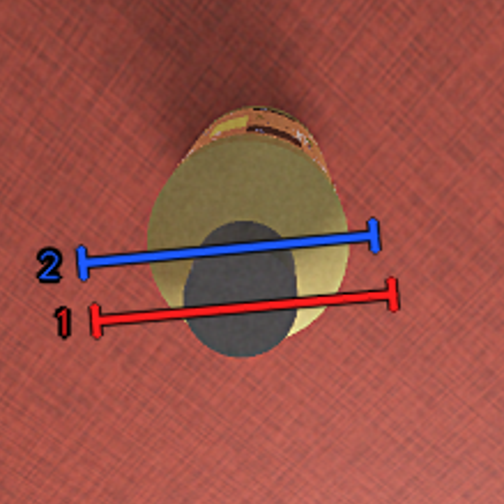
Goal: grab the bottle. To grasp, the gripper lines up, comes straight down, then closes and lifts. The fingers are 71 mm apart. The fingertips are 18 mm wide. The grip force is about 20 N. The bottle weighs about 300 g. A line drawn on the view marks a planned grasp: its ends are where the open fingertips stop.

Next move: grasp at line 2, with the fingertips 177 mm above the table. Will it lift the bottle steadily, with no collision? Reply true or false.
true
